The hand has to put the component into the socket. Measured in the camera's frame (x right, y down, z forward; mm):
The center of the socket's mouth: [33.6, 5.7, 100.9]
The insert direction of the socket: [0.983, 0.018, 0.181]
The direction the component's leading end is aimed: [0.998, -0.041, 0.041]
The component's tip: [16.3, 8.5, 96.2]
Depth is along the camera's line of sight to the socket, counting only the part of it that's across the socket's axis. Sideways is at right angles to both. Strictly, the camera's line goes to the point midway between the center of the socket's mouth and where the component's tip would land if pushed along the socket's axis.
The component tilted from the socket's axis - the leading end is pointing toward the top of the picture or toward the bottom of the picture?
Up
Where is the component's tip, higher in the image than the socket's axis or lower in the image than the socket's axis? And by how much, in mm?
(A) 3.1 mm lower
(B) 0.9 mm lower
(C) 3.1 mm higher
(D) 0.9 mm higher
A
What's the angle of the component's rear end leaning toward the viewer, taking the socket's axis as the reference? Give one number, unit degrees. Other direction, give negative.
-8
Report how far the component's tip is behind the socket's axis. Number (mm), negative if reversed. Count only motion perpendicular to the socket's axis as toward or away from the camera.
-1.2
